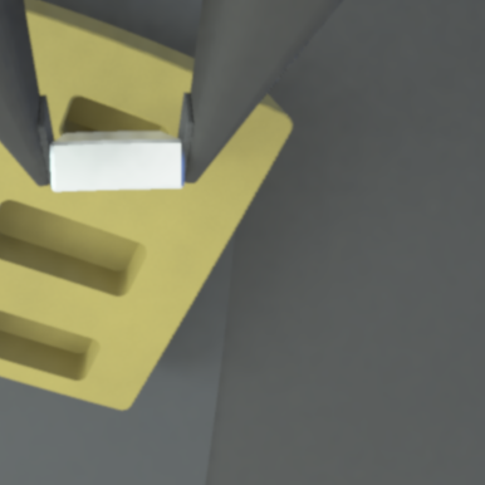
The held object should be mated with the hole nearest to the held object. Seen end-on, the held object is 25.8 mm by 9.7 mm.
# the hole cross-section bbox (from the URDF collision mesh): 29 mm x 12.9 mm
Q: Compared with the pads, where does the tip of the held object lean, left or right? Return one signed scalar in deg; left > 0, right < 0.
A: 1
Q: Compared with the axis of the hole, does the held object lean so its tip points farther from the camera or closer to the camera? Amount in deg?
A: farther, 16°
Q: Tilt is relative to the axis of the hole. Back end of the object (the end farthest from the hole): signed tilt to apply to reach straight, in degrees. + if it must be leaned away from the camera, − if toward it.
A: 16°
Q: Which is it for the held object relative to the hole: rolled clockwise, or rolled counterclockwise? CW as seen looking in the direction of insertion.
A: counterclockwise
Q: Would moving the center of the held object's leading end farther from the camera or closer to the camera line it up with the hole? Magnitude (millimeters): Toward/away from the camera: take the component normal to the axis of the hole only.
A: closer, 1.1 mm
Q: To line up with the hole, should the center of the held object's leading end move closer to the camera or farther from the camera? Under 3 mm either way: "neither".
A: neither
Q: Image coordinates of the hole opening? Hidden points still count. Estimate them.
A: (115, 132)
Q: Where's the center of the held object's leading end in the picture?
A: (113, 149)
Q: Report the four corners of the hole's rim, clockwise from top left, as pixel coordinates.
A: (74, 94), (171, 130), (153, 168), (59, 134)
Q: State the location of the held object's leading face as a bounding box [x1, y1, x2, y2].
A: [66, 133, 159, 166]
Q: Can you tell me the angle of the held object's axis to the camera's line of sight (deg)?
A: 4°
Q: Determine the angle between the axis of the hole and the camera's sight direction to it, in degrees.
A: 18°
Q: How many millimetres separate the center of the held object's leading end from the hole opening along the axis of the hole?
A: 11.7 mm
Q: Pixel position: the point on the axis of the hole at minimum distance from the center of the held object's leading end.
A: (114, 145)
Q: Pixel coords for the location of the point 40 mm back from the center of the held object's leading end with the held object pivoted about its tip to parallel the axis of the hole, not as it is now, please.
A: (111, 217)
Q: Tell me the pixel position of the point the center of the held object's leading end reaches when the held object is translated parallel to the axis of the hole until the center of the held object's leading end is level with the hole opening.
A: (113, 135)
